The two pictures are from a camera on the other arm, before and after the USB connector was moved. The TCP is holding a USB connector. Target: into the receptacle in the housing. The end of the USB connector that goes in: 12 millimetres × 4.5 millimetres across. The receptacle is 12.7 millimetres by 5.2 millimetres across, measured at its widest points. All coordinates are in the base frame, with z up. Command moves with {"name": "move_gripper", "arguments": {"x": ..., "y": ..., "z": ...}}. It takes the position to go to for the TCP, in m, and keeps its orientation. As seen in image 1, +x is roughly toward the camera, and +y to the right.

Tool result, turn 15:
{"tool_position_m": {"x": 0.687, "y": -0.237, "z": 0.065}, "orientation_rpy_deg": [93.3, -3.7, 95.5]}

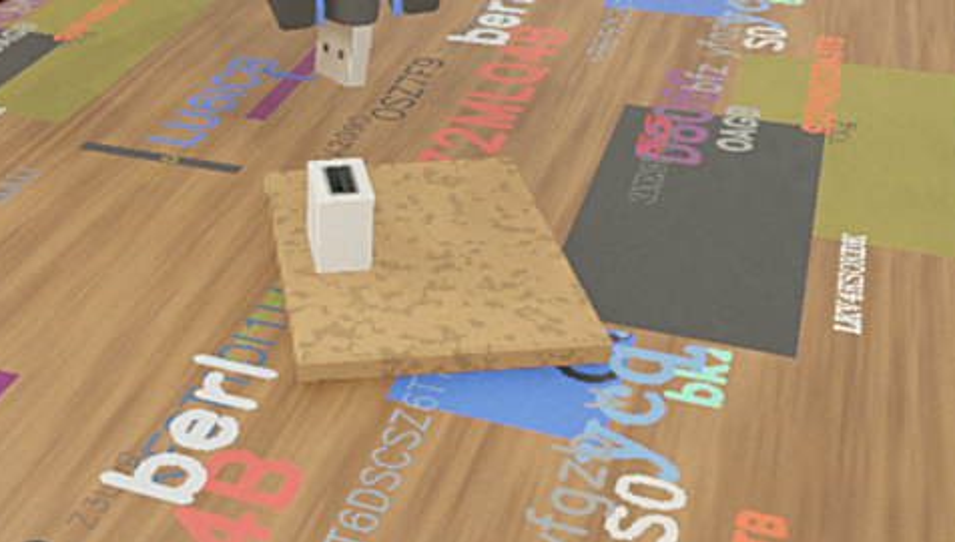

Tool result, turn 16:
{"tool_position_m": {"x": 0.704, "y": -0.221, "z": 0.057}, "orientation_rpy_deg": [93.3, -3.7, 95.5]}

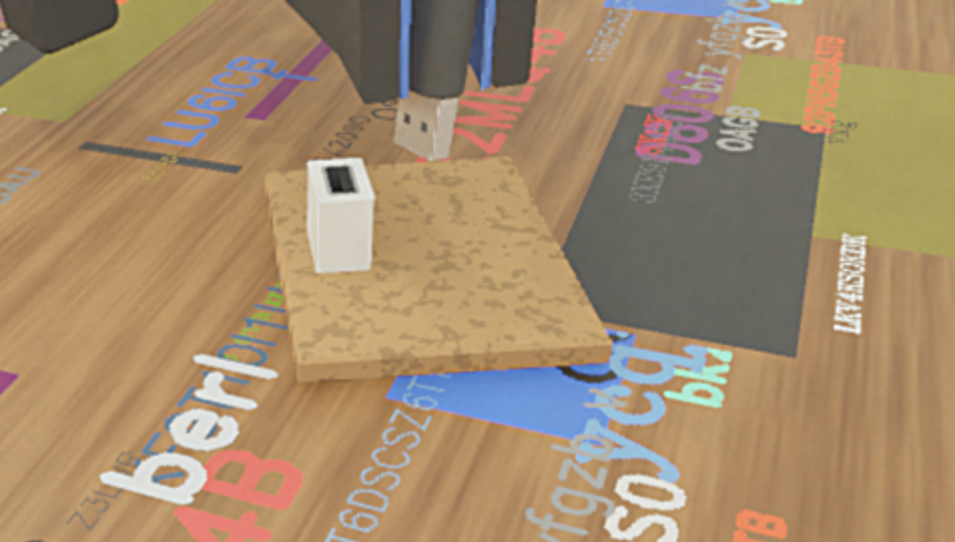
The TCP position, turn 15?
{"x": 0.687, "y": -0.237, "z": 0.065}
